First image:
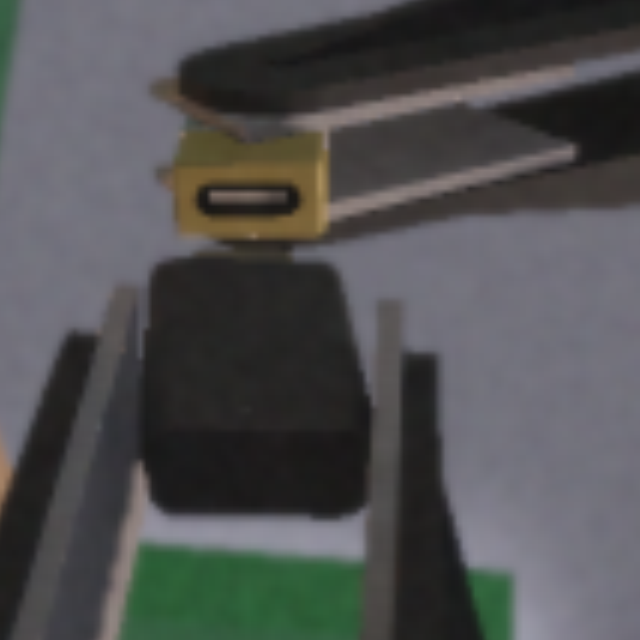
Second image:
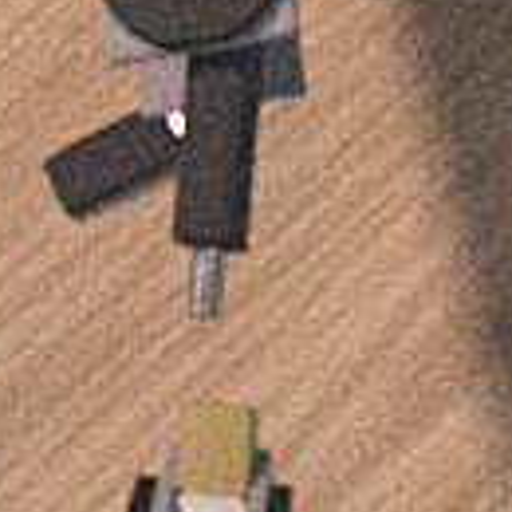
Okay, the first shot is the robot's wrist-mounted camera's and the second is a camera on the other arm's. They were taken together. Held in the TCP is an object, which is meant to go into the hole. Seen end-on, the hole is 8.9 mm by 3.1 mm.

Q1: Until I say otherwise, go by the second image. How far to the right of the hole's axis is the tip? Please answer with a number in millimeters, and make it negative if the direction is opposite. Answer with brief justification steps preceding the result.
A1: Tip at (204, 318), hole at (222, 404)
Gap along the axis ≈ 8.3 mm
Pushed straight in, it lands at (198, 402)
Its miss has a component of 23.7 px left
Scale that way ≈ 10.26 px/mm
Offset = 23.7 / 10.26 = 2.3 mm
Answer: -2.3

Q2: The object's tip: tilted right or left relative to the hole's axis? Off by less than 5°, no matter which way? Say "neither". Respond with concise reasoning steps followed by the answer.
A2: Tip at (204, 318)
20 mm back along its center line: (221, 119)
If it were straight, that would be at (217, 123)
The difference has a component of 4.2 px right
At about 9.86 px/mm, that's 4.2 / 9.86 = 0.4 mm
Its back end leans asin(0.4 / 20) = 1° that way, so its tip points left
Answer: neither

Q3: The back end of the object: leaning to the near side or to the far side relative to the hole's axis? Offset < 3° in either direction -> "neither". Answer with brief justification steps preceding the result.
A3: Tip at (204, 318)
20 mm back along its center line: (221, 119)
If it were straight, that would be at (217, 123)
The difference has a component of 4.7 px to the near side
At about 2.55 px/mm, that's 4.7 / 2.55 = 1.8 mm
Its back end leans asin(1.8 / 20) = 5° that way, so its tip points to the far side
Answer: Near side

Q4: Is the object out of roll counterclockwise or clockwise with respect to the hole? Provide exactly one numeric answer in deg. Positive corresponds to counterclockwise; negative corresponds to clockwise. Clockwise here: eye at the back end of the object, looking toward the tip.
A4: -3
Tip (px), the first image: (242, 263)
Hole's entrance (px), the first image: (248, 199)
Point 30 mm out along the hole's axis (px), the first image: (222, 352)
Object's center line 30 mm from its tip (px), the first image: (255, 428)
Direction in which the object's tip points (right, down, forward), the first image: [0.01, -0.18, 0.98]
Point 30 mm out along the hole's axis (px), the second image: (241, 107)
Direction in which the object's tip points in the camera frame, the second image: [-0.09, 0.99, -0.10]
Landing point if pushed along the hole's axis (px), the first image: (248, 226)
